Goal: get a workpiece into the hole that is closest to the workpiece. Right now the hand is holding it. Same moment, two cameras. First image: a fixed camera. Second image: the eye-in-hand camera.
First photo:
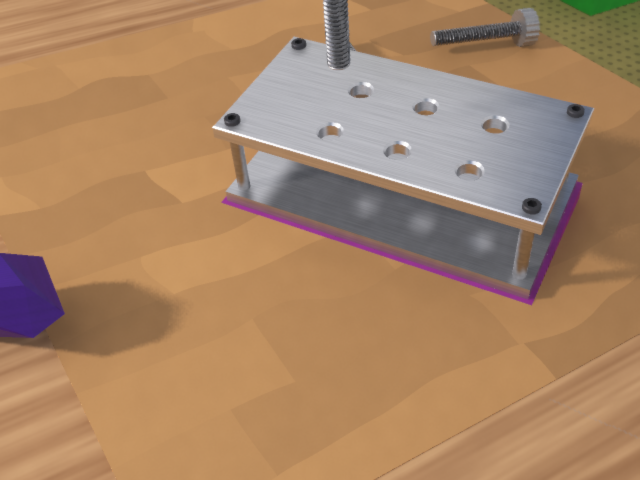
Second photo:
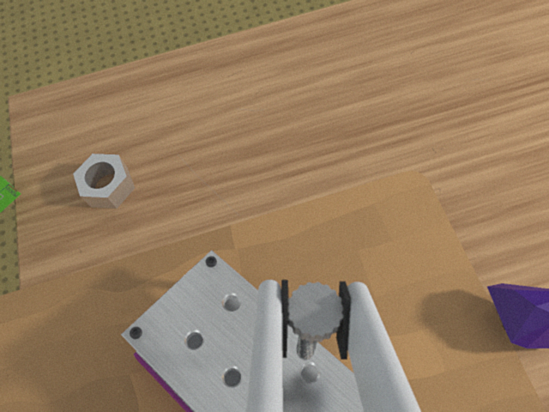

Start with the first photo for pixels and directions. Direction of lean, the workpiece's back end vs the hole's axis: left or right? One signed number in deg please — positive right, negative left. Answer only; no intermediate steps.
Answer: 0
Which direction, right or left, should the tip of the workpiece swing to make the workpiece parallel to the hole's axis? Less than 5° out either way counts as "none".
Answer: none
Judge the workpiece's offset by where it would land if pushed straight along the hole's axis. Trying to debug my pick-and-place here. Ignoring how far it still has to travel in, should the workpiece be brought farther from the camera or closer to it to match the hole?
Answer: Farther
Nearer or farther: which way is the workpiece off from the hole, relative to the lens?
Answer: Nearer
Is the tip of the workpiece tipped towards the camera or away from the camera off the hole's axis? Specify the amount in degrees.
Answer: 0°
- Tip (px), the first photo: x=338, y=64
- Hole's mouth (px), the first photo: x=329, y=131
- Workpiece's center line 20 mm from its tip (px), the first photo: x=335, y=11
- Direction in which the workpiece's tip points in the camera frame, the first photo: [0.06, 0.68, 0.73]
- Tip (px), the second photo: x=305, y=351
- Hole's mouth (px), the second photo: x=309, y=372
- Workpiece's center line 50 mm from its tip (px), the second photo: x=314, y=313
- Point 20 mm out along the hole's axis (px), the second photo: x=312, y=362
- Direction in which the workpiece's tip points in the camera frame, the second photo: [-0.01, 0.52, 0.86]
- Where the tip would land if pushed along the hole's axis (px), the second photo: x=301, y=367
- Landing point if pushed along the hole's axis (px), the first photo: x=342, y=133
